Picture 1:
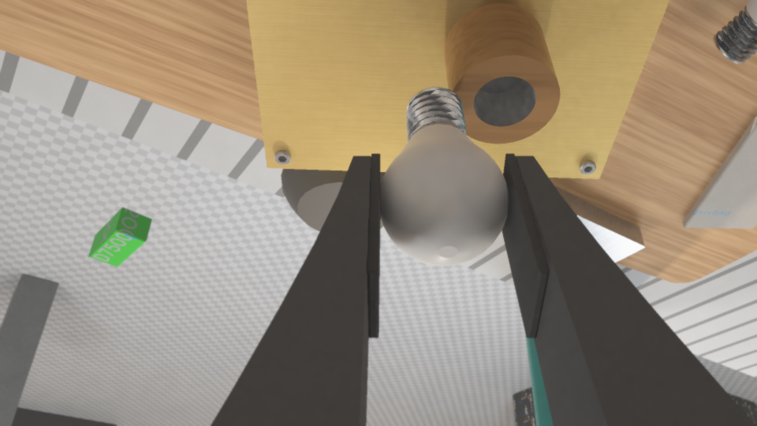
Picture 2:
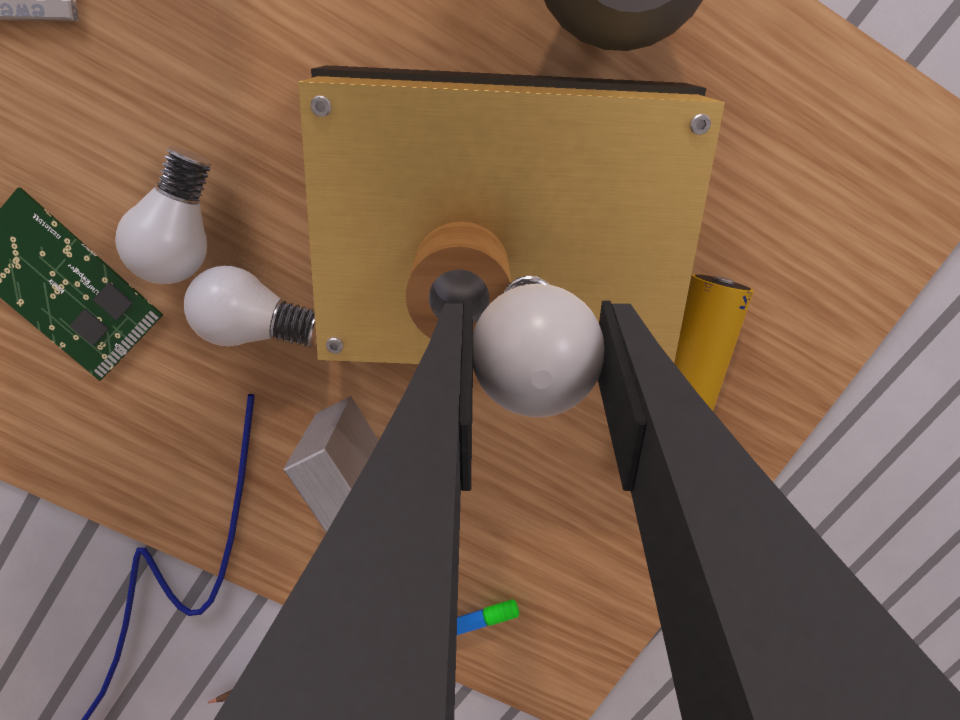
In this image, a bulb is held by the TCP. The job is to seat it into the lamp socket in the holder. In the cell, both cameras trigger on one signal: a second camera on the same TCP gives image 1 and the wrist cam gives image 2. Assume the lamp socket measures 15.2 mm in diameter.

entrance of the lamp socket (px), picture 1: (504, 102)
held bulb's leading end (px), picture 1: (434, 108)
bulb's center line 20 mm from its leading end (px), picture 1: (439, 166)
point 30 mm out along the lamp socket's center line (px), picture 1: (522, 188)
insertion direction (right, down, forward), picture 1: [0.00, -0.73, 0.69]
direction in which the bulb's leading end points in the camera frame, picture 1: [-0.01, -0.75, 0.66]
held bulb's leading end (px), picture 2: (529, 301)
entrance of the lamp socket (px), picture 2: (459, 298)
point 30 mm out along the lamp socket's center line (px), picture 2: (455, 349)
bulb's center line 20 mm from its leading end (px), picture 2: (533, 331)
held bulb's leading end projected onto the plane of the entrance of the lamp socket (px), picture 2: (528, 298)
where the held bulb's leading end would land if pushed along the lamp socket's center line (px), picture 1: (433, 102)

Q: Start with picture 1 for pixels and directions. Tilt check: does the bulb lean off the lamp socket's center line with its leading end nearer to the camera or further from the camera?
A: nearer

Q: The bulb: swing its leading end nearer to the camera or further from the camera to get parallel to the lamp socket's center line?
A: further

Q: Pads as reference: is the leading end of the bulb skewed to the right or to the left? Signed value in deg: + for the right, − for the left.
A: -1

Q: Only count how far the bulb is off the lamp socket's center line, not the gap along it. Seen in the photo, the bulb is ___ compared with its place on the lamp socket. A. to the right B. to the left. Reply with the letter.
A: B
